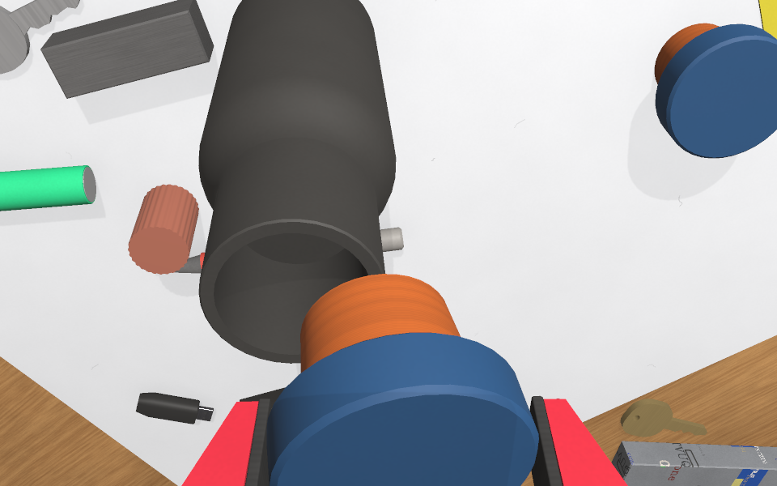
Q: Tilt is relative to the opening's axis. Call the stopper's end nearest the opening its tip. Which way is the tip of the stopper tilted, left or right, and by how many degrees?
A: Left, 6 degrees

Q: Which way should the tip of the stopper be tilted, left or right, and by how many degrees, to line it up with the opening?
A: Right, 6 degrees

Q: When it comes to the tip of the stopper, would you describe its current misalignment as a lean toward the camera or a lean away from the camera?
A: Toward

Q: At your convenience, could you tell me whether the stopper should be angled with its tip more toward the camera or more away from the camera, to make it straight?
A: Away

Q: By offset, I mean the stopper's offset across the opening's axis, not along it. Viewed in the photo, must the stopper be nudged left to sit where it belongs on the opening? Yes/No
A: Yes

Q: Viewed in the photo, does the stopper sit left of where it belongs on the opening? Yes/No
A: No

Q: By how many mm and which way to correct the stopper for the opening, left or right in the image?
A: 15.9 mm left
